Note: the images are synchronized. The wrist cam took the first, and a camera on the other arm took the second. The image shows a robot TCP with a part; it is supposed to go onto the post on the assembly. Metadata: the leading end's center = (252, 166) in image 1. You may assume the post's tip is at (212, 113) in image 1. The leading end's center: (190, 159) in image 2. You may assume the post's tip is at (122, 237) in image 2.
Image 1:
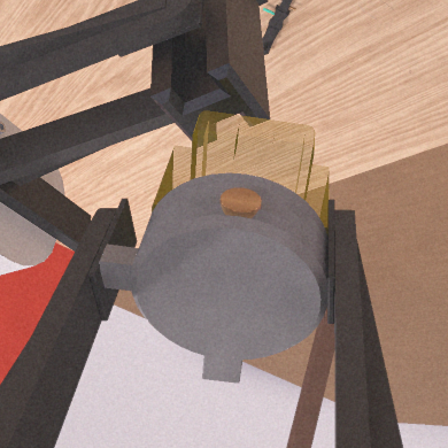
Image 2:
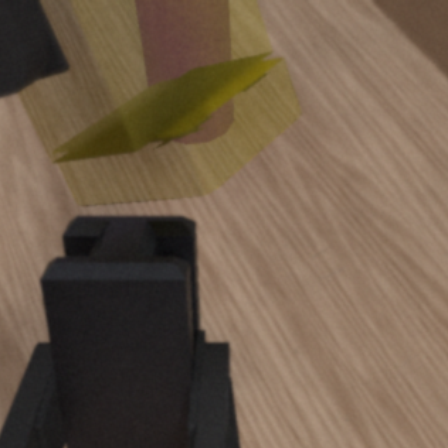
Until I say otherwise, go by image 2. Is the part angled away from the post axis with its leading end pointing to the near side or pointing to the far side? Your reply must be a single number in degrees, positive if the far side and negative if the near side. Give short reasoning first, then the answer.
If it were straight, the part would be seen about 71° from end-on
It's seen about 74° from end-on
Its tail end leans 74 - 71 = 3° to the far side, so its leading end points to the near side
So: -3

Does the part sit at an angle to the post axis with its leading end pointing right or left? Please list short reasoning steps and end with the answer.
Leading end at (190, 159)
20 mm back along its center line: (141, 38)
If it were straight, that would be at (184, 31)
The difference has a component of 43.6 px left
At about 6.68 px/mm, that's 43.6 / 6.68 = 6.5 mm
Its tail end leans asin(6.5 / 20) = 19° that way, so its leading end points right
So: Right

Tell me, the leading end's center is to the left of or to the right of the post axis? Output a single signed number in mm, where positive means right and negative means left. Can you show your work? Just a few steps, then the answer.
Leading end at (190, 159), post at (122, 237)
Gap along the axis ≈ 11.6 mm
Pushed straight on, it lands at (193, 225)
Its miss has a component of 71.8 px right
Scale that way ≈ 5.99 px/mm
Offset = 71.8 / 5.99 = 12.0 mm
So: 12.0

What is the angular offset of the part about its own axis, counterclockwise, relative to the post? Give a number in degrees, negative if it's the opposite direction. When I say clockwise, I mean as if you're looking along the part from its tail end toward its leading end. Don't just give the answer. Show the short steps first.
Across its leading end, its midline runs from (128, 167) to (261, 151)
Matched to the post, that would run from (109, 187) to (275, 130)
So it's rolled about 33° clockwise
So: -33

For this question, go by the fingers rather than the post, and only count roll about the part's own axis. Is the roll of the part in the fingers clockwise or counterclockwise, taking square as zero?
Clockwise
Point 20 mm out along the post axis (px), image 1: (214, 173)
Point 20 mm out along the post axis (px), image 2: (110, 117)
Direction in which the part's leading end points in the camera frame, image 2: [0.33, 0.81, 0.49]
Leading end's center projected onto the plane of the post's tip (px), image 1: (250, 133)

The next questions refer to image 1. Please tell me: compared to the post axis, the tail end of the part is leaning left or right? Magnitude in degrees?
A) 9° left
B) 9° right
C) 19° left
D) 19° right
A

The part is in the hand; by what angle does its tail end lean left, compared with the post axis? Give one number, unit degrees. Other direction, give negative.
9
